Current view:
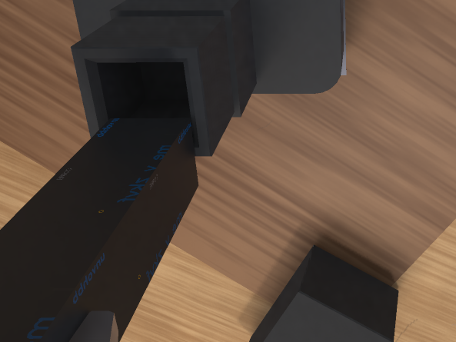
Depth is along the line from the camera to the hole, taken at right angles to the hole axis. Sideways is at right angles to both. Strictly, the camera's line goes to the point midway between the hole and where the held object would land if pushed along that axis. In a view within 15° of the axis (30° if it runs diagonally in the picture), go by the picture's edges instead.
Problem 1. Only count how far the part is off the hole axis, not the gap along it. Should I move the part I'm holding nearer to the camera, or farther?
I should move it nearer.

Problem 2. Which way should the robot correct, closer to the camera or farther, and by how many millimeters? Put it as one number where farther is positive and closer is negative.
-11 mm

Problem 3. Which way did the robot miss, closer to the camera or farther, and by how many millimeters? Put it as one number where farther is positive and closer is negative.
+11 mm

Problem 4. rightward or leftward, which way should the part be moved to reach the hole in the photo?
leftward

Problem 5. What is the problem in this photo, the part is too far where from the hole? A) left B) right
B

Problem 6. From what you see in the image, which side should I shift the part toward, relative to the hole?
The left
